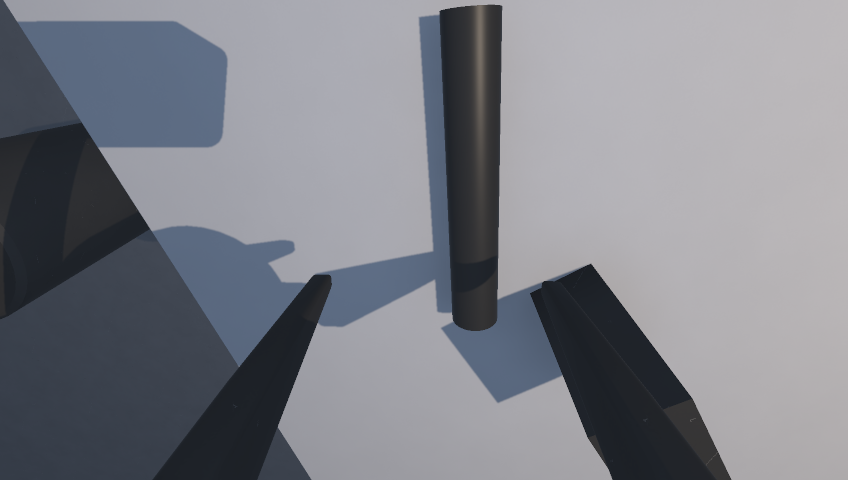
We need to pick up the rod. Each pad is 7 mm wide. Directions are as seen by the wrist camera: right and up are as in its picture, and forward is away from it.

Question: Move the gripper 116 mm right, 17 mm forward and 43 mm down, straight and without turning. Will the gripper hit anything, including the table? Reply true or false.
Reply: true
